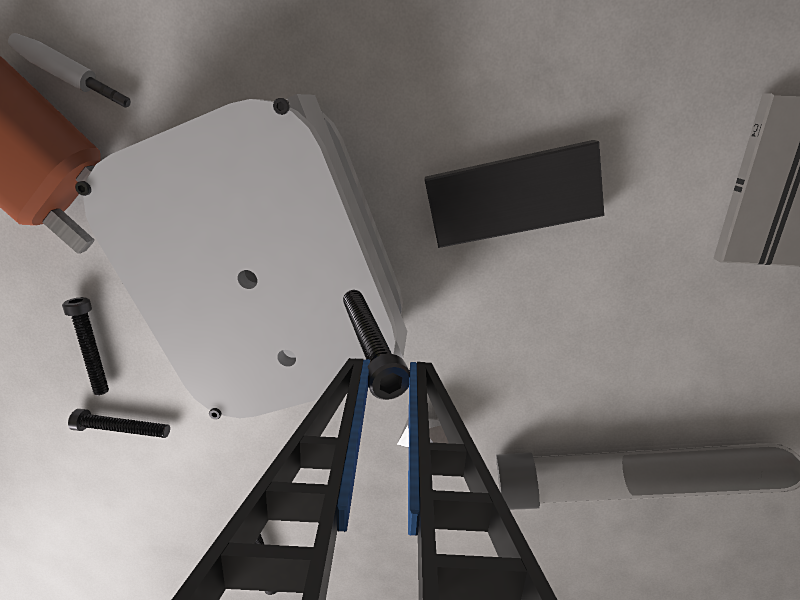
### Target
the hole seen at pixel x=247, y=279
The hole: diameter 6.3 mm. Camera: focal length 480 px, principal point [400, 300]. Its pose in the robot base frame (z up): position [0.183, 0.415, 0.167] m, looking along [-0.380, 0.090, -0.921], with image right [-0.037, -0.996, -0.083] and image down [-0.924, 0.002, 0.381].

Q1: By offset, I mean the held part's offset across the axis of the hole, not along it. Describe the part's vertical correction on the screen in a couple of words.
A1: Move it up
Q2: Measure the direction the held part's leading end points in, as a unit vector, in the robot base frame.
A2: [0.08, 0.35, -0.93]
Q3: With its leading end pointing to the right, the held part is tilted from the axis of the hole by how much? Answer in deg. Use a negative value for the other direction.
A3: -21
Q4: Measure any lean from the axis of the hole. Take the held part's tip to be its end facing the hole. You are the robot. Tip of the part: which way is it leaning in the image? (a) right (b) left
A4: b
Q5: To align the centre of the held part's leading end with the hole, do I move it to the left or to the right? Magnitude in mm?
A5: 34 mm left
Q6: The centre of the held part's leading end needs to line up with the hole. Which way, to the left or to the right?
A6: Left
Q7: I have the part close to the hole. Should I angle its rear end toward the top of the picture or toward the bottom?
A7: Top
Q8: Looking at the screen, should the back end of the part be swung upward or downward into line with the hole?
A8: upward
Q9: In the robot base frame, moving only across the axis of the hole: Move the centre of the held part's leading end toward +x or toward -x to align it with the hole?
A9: +x
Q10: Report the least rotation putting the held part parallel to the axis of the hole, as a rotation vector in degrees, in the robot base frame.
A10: [-21, 5, 0]
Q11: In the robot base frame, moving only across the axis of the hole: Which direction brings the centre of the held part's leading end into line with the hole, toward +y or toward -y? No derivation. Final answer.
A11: +y
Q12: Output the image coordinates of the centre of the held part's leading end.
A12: [352, 298]
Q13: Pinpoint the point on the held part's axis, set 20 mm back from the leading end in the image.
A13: [368, 332]
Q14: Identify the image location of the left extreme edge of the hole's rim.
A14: [237, 279]
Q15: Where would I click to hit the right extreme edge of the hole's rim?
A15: [257, 279]
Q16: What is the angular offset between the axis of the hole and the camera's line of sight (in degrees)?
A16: 30
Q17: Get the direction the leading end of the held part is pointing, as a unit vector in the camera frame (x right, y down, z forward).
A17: [-0.28, -0.43, 0.86]
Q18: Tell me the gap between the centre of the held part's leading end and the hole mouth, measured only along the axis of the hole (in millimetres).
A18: 10
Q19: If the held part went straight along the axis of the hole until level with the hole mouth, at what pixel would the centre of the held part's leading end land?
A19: [358, 286]
